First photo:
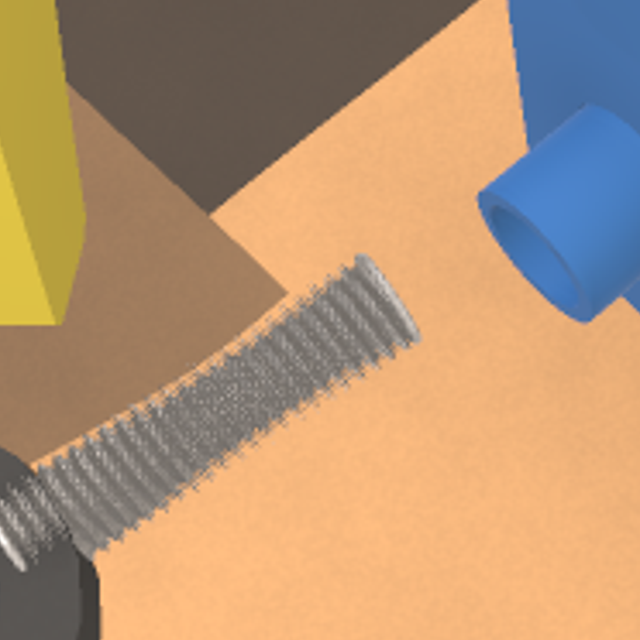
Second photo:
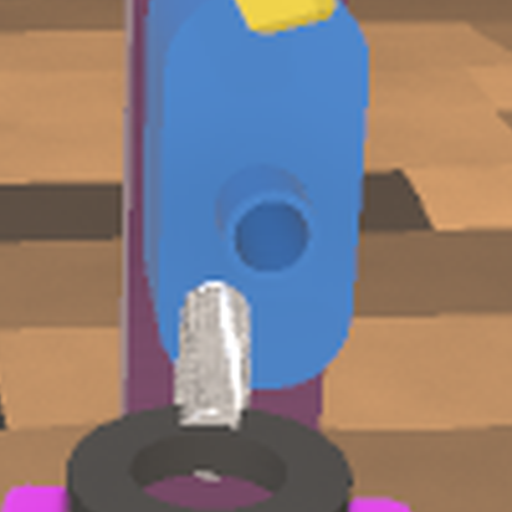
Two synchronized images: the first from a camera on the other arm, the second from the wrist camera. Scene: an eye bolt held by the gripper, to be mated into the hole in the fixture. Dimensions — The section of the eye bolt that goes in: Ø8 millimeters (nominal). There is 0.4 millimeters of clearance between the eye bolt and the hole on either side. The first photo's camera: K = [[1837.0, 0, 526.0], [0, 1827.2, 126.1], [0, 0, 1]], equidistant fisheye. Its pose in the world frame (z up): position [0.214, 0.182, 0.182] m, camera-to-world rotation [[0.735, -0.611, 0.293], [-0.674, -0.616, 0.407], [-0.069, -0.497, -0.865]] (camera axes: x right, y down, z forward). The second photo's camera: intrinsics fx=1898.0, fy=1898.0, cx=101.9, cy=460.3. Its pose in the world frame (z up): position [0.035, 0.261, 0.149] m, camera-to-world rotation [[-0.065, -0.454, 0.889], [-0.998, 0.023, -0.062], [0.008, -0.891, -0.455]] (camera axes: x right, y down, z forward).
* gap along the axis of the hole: 7.5 mm
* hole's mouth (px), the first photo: (534,257)
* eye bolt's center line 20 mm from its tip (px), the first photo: (156,452)
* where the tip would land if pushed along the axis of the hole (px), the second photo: (208,288)
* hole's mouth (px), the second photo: (271,237)
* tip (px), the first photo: (392,295)
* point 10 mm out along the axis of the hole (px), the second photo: (283,268)
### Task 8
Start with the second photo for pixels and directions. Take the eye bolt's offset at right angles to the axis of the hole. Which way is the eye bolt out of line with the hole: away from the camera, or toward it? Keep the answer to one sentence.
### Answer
It is out of line away from the camera.
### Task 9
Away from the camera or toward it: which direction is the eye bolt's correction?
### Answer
Toward the camera.
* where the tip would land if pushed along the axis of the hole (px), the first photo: (471,230)
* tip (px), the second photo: (215,312)
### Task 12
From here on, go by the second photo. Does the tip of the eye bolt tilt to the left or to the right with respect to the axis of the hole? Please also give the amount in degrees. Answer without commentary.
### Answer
7° right
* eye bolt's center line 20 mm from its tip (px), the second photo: (212,391)
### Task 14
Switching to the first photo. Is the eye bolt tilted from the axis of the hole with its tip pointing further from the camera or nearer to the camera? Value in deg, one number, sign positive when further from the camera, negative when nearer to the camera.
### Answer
-5
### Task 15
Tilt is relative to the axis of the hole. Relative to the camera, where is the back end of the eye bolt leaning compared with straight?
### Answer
Away from the camera
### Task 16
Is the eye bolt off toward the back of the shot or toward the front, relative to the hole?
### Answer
Toward the back
